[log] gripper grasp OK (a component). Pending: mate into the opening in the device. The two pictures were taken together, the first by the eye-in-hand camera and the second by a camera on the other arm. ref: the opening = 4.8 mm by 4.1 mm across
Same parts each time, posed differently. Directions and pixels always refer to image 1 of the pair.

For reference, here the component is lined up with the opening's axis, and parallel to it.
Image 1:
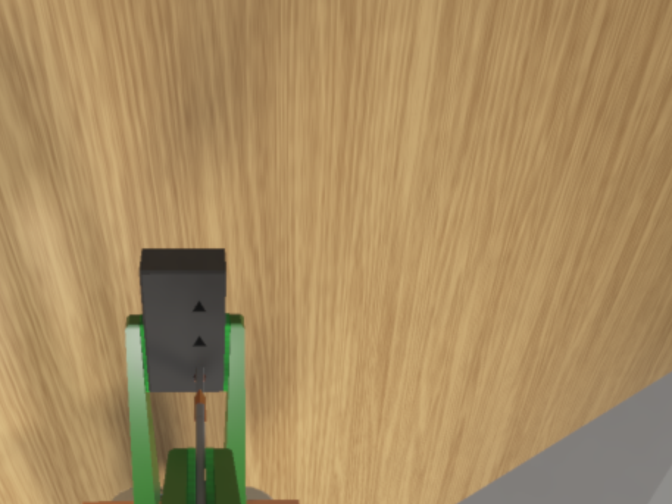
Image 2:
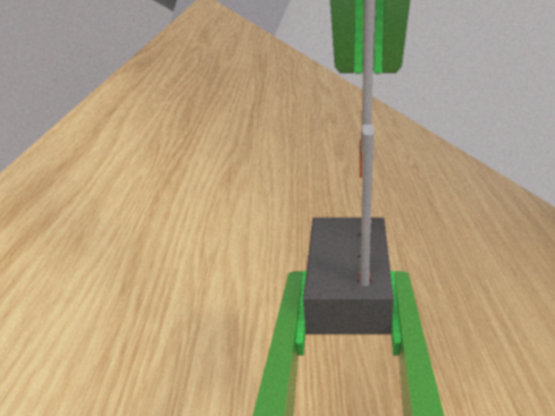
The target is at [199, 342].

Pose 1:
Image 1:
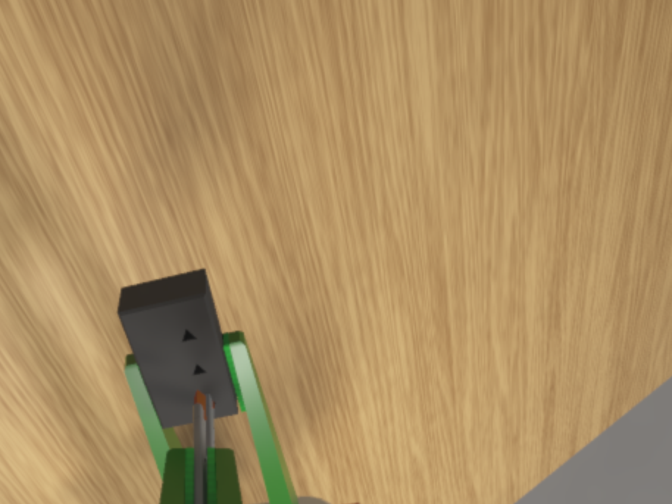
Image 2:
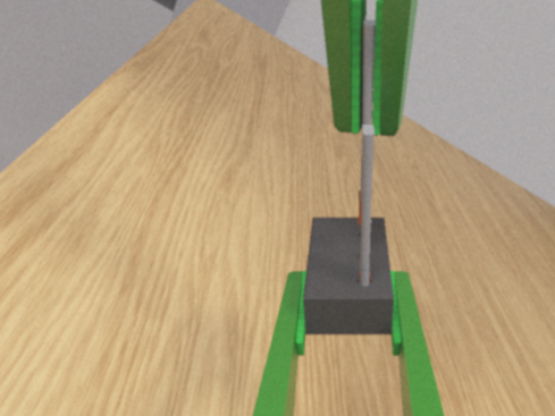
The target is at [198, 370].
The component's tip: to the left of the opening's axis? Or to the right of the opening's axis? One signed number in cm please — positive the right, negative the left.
0.00

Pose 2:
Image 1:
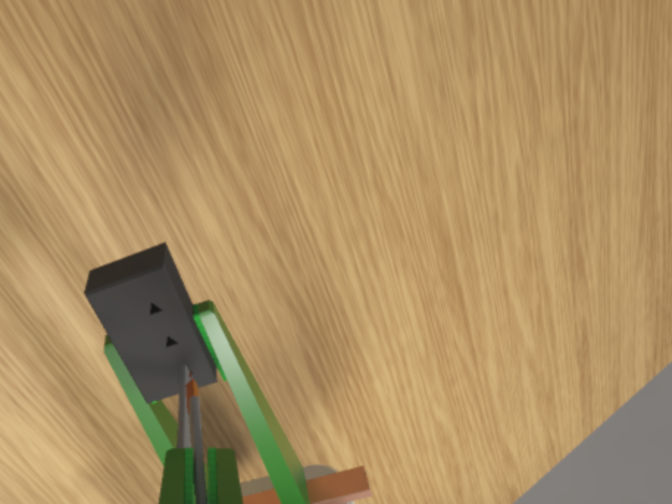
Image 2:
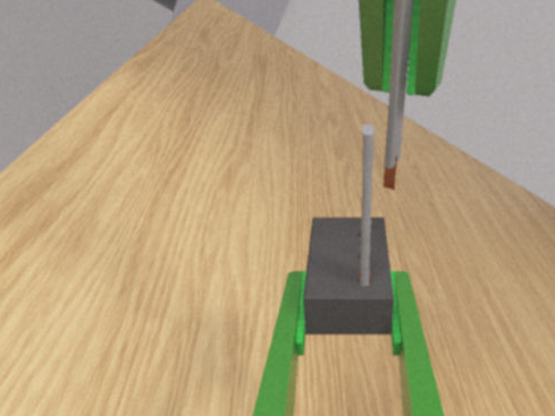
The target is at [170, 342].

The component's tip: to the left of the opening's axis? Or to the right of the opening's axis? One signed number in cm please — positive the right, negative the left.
0.74

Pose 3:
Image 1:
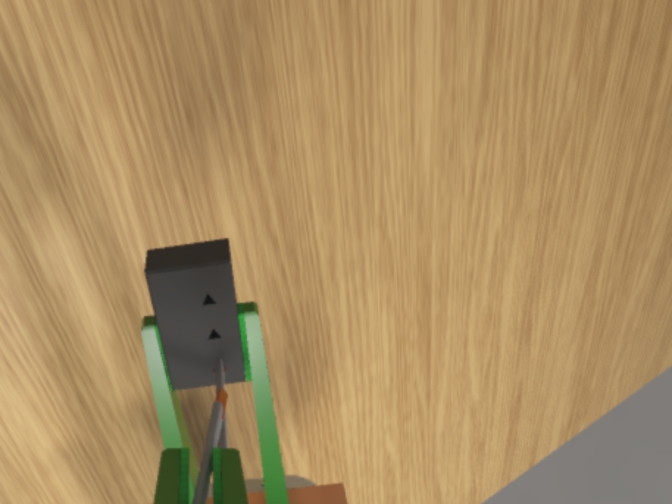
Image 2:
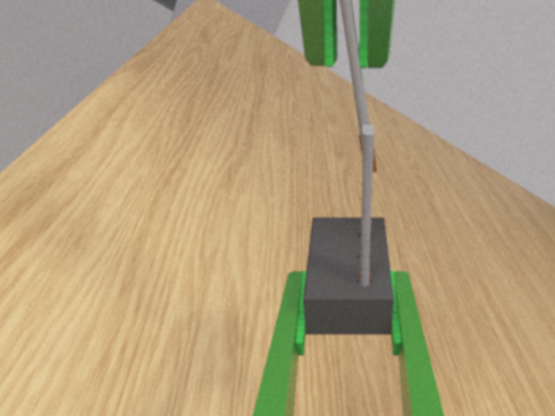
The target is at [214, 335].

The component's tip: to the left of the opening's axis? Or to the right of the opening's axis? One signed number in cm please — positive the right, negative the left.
0.18

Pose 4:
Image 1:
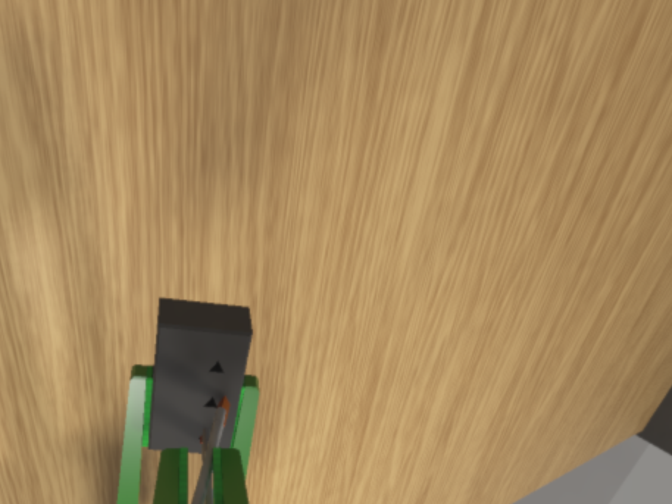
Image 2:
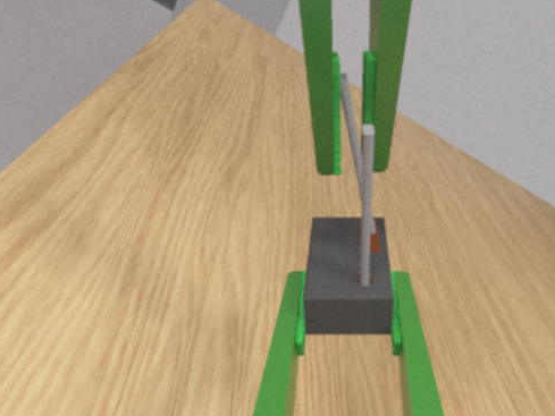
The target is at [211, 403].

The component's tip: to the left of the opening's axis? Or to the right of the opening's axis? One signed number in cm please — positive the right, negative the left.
0.44

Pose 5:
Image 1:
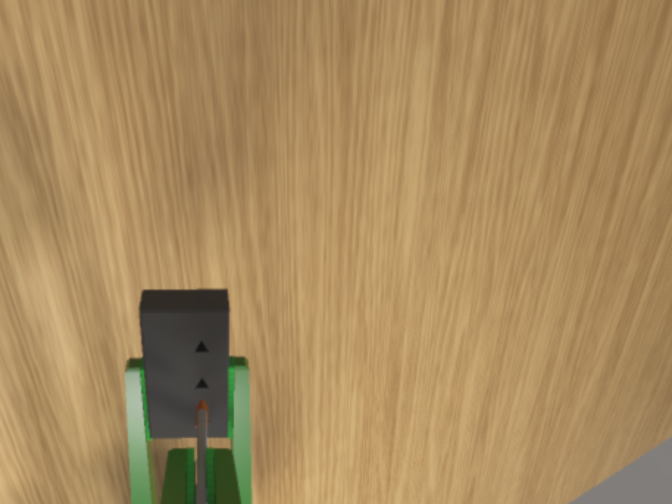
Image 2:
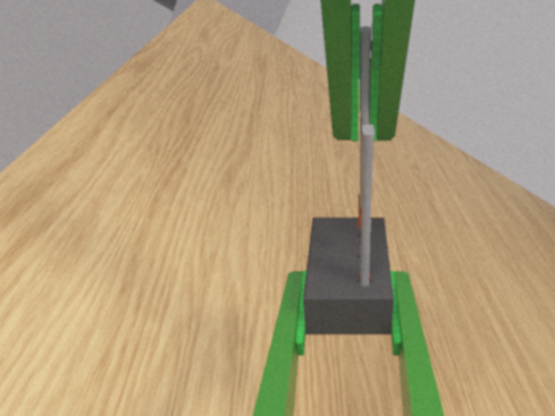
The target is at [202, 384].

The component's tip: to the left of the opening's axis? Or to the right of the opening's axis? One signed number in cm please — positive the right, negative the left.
0.00
